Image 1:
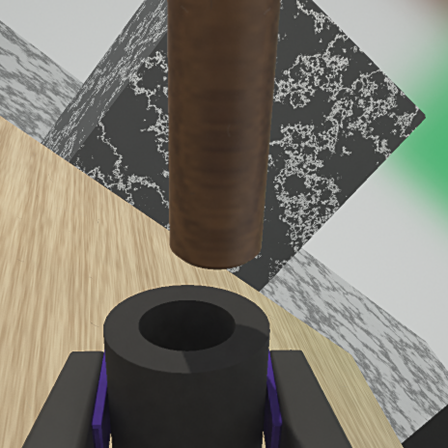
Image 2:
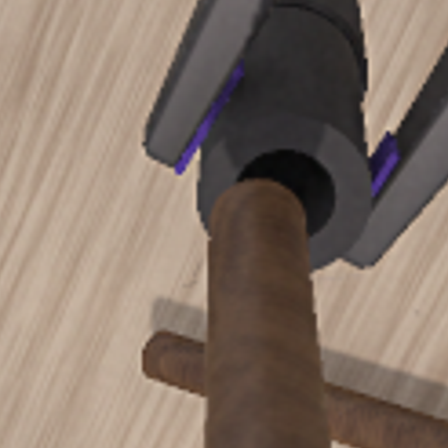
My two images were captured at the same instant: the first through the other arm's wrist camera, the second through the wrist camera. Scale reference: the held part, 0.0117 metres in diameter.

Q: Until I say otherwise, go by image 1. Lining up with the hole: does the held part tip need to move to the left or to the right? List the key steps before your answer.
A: Tip at [215, 250], hole at [187, 323]
Gap along the axis ≈ 10.7 mm
Pushed straight in, it lands at [213, 321]
Its miss has a component of 26.8 px to the right
Scale that way ≈ 7.38 px/mm
Offset = 26.8 / 7.38 = 3.6 mm
Answer: left
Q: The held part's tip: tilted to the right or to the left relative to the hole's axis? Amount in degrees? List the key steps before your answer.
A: Tip at [215, 250]
20 mm back along its center line: [220, 92]
If it were straight, that would be at [218, 89]
The difference has a component of 2.1 px to the right
At about 8.92 px/mm, that's 2.1 / 8.92 = 0.2 mm
Its rear end leans asin(0.2 / 20) = 1° that way, so its tip points to the left
Answer: 1° left
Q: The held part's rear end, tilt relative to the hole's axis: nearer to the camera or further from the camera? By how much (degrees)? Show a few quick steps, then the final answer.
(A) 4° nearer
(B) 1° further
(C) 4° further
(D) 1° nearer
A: If it were straight, the held part would be seen about 65° from end-on
It's seen about 61° from end-on
Its rear end leans 65 - 61 = 4° nearer to the camera, so its tip points further from the camera
Answer: A
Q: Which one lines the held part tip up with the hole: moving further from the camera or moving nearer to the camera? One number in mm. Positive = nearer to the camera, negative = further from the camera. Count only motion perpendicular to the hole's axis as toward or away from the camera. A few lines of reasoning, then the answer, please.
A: Image 1: tip at [215, 250], hole at [187, 323]
Image 2: tip at [257, 222], hole at [284, 196]
Let g be the gap along the axis, d the offset away from image 1's camera, and s the offset to the right in image 1
s ≈ 3.6 mm
In image 1 it looks 9.4 mm out along the axis: 0.85 g + 0.52 d - 0.01 s = 9.4
In image 2 it looks -3.4 mm across the axis (right is positive): -0.54 d - 0.84 s = -3.4
Solving: g = 10.7 mm, d = 0.7 mm
Answer: +0.7
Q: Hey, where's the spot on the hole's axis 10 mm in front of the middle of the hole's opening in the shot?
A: [186, 257]
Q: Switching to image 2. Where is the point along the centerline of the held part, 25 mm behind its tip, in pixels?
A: [261, 304]
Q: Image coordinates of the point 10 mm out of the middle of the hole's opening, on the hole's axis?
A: [285, 230]
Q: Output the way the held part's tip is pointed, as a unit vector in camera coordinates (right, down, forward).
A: [-0.04, -0.31, 0.95]
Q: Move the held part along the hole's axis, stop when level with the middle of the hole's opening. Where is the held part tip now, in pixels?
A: [257, 186]
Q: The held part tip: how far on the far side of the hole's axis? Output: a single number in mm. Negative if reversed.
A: -1.4
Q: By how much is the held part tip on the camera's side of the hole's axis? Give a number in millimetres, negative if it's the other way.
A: +1.4
